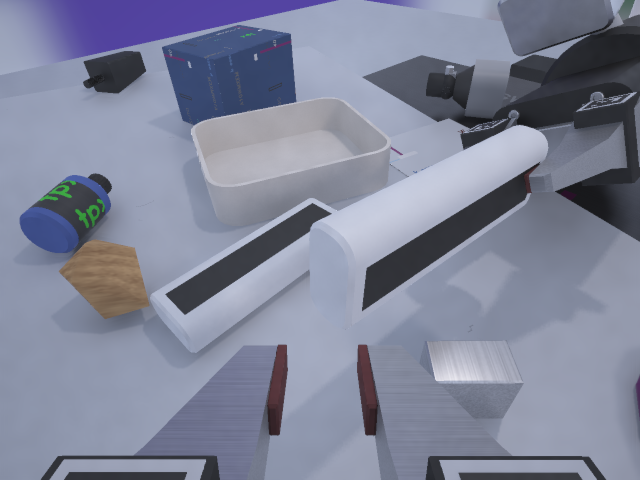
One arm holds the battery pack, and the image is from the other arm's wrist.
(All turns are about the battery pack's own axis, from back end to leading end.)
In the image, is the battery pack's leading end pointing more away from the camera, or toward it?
toward

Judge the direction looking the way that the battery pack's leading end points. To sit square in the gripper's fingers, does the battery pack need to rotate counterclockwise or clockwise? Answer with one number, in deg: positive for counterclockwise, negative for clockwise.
-28

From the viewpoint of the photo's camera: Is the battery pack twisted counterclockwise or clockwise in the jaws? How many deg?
28 degrees clockwise

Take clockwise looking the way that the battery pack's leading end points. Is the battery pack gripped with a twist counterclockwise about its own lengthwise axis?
yes
